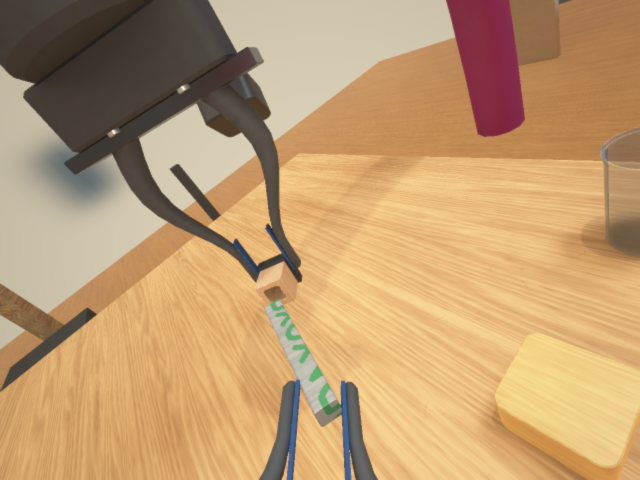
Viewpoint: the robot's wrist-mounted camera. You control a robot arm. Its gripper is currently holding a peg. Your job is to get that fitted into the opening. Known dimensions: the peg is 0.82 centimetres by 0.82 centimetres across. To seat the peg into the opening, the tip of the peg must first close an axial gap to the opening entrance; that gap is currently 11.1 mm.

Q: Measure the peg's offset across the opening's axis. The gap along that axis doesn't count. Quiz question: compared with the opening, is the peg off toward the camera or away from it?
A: Toward it

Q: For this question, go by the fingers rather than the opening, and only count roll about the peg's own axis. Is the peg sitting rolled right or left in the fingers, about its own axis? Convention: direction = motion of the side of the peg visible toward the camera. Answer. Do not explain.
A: Left

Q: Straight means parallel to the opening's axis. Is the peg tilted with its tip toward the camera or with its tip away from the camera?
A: It's tilted 12° with its tip away from the camera.

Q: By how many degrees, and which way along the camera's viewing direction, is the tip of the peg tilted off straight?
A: 12° away from the camera

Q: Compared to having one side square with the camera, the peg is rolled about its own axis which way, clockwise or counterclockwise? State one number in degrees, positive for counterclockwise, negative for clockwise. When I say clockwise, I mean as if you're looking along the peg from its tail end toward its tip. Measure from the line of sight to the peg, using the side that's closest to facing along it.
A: +1

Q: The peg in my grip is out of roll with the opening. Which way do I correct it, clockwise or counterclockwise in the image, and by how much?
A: Counterclockwise, by 7°.

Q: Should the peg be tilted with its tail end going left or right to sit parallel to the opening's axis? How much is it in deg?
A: 22° left

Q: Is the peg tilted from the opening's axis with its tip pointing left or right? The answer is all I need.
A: Left

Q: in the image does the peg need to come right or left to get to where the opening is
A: left

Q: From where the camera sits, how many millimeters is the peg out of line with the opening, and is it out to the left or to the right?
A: 1 mm, to the right

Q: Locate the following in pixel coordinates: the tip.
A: (274, 309)

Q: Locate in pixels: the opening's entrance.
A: (275, 294)

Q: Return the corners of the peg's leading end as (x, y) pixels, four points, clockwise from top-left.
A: (263, 307), (279, 298), (286, 310), (270, 319)

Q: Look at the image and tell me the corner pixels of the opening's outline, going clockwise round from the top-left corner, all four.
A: (262, 291), (278, 285), (287, 298), (271, 304)

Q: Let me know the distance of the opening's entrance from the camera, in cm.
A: 15.8 cm

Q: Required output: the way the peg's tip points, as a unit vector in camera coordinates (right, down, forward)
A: [-0.40, -0.34, 0.85]

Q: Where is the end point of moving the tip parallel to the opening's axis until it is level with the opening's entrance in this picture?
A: (278, 294)
